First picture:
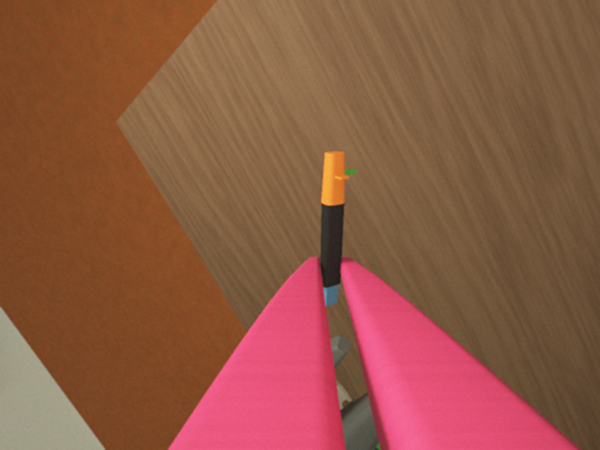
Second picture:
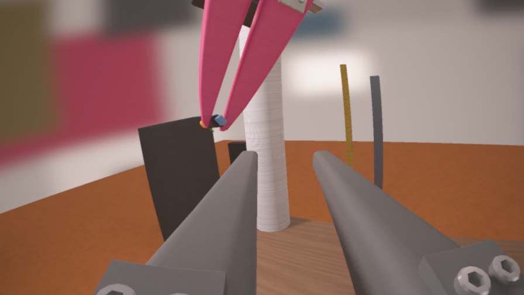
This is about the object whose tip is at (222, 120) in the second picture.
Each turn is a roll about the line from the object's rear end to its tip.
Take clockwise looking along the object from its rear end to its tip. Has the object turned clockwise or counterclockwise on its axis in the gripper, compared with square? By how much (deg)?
Counterclockwise, 30°
